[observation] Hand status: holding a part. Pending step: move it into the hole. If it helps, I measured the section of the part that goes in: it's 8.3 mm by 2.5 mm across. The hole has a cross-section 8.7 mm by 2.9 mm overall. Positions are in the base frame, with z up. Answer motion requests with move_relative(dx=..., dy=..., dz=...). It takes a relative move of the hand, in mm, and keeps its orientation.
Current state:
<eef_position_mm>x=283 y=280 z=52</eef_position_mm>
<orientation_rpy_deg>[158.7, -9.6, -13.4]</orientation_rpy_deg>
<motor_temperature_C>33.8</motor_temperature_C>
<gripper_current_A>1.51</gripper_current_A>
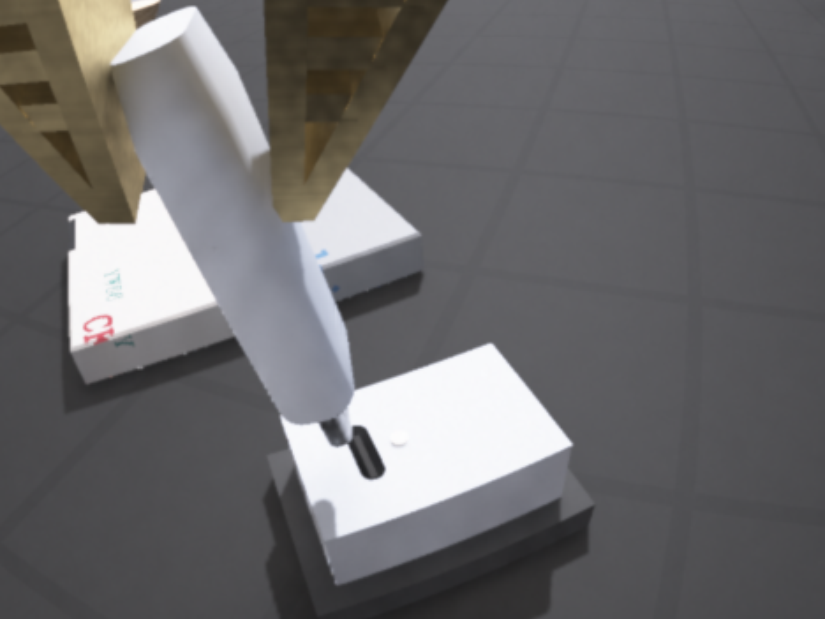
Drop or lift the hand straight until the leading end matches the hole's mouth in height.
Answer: move_relative(dx=0, dy=0, dz=-9)
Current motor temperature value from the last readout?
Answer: 33.8 C
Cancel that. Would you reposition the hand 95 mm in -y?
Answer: move_relative(dx=0, dy=-95, dz=0)
